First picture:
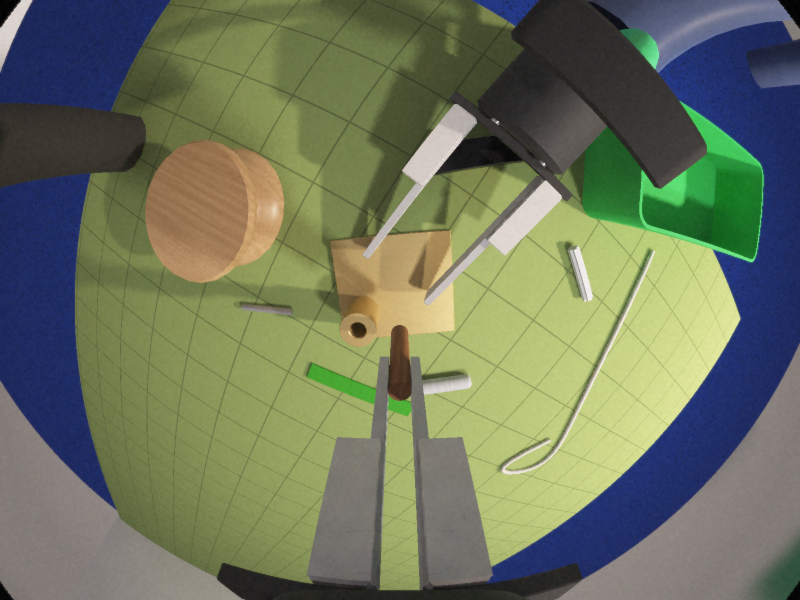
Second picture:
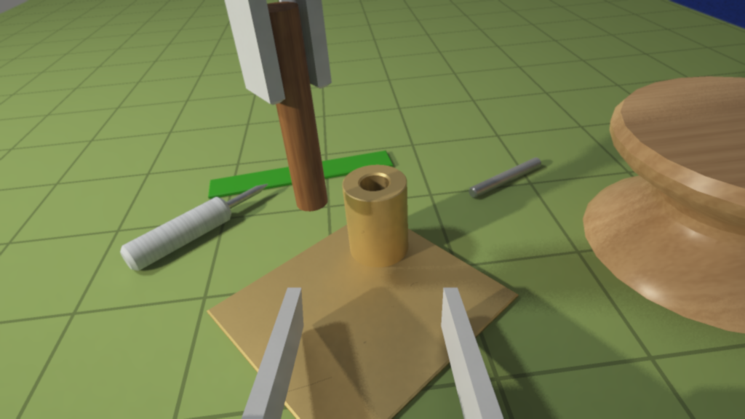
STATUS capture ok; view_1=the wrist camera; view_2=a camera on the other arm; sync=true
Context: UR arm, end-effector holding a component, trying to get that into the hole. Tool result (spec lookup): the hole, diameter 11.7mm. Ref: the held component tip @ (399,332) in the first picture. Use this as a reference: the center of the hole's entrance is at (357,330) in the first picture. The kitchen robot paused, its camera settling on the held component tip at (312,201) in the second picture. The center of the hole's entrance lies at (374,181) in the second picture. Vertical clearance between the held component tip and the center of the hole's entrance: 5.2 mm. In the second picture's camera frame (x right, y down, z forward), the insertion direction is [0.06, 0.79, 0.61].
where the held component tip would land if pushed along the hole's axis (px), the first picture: (399,329)
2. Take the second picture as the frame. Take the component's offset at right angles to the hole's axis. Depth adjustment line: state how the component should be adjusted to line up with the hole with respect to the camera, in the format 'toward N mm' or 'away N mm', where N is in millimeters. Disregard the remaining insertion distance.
away 15.7 mm
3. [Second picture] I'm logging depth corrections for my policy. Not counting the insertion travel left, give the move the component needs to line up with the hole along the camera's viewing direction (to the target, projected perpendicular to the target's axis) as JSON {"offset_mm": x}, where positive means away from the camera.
{"offset_mm": 15.7}
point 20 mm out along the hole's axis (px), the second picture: (371,137)
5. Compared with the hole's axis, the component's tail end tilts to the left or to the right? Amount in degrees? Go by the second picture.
0°
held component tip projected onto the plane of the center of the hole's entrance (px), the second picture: (314,213)
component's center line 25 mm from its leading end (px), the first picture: (399,350)
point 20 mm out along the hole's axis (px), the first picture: (353,343)
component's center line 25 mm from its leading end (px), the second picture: (301,140)
